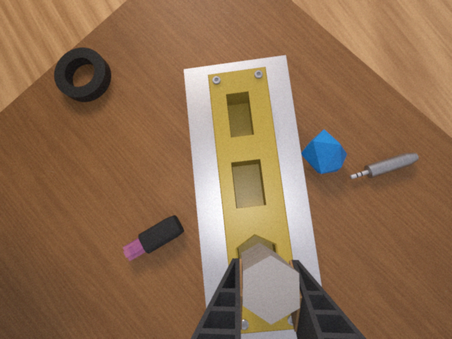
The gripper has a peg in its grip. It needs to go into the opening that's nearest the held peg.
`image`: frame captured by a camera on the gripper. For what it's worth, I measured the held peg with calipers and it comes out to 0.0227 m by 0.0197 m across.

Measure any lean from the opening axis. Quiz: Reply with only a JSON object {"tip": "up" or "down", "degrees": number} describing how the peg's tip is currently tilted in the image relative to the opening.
{"tip": "down", "degrees": 3}
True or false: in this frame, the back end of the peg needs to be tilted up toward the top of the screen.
False
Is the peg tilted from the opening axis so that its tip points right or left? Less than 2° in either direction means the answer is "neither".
neither
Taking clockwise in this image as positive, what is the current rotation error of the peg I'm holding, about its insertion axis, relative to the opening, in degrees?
+8°
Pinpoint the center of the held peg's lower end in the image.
(259, 264)
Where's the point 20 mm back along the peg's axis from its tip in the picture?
(263, 272)
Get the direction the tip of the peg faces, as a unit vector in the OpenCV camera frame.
[0.04, 0.18, 0.98]
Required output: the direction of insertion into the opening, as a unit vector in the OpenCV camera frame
[0.07, 0.14, 0.99]
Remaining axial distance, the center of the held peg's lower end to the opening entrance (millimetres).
Can't tell exactly when looking along the axis: roughly 4 to 22 mm. A look from the side would help.
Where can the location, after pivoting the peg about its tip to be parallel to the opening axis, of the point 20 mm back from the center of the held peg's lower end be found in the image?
(262, 274)
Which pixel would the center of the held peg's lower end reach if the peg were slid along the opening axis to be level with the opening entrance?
(257, 258)
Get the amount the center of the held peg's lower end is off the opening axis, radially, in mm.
0.1
